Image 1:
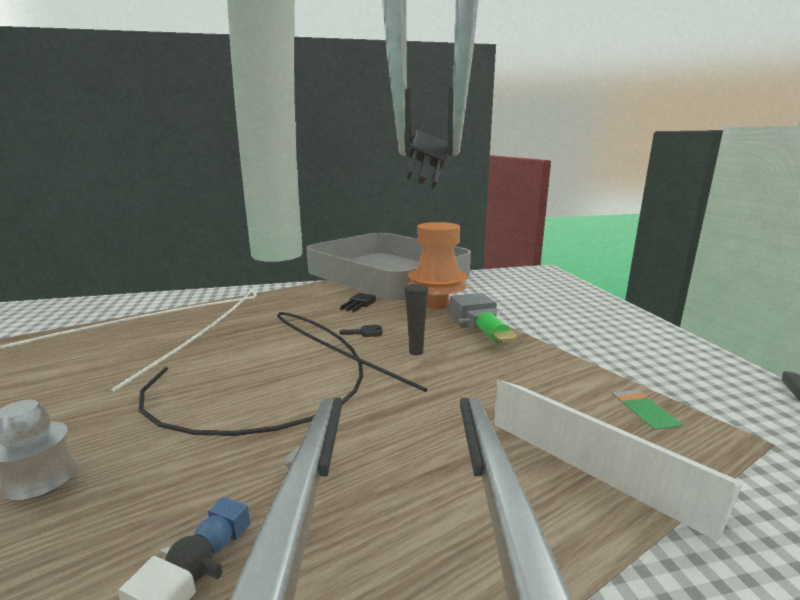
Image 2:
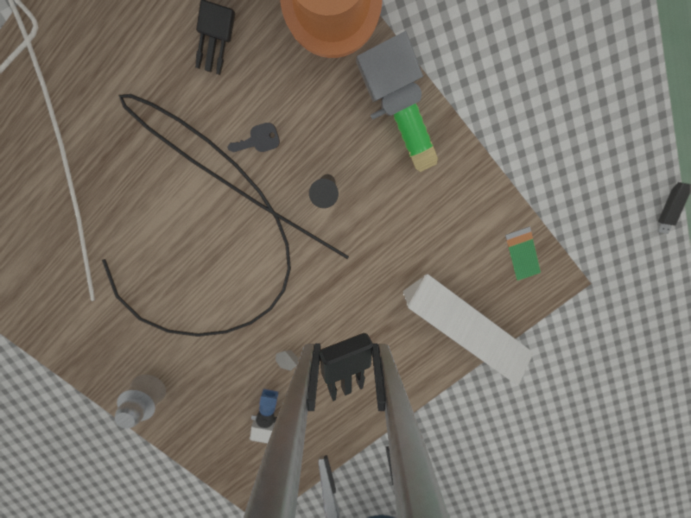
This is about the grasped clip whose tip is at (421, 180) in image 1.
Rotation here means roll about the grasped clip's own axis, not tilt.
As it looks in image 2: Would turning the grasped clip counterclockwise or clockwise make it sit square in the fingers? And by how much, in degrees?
clockwise, 24 degrees
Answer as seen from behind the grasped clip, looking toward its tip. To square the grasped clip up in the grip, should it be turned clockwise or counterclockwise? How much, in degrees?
clockwise, 24 degrees
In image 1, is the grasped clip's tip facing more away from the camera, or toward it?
toward
